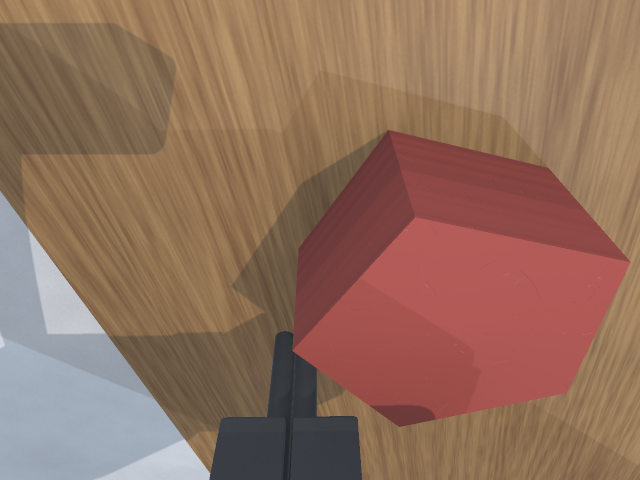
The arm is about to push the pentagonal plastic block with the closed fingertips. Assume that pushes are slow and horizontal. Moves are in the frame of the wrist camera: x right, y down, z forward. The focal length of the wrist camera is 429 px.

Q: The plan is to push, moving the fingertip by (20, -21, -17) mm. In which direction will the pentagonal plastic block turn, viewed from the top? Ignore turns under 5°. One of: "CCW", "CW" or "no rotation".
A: CW
